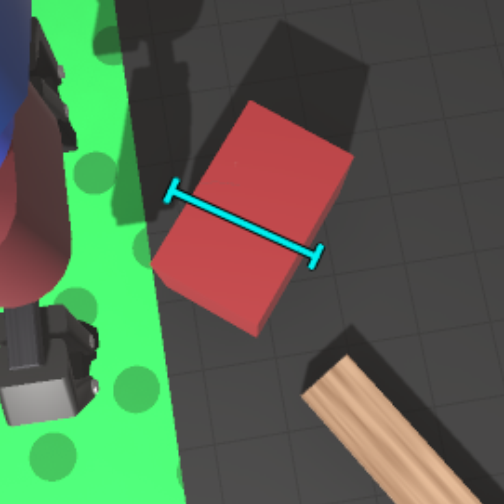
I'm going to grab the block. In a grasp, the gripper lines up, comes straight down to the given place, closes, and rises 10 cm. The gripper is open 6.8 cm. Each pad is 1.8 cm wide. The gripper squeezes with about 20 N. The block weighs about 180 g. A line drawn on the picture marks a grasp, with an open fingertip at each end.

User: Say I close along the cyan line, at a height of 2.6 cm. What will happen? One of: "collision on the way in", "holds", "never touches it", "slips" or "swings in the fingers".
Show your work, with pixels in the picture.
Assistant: Open fingertips: (171, 190) and (316, 256)
Way in: clear.
The fingers overlap it by 2.8 cm from their tips.
Width at the pads: 4.8 cm
Once gripped, the pads press on it head-on.
Weight: about 180 g
Center of mass: (253, 226), 0.1 cm horizontally from the middle of where it's gripped
The pads can hold that.
Answer: holds
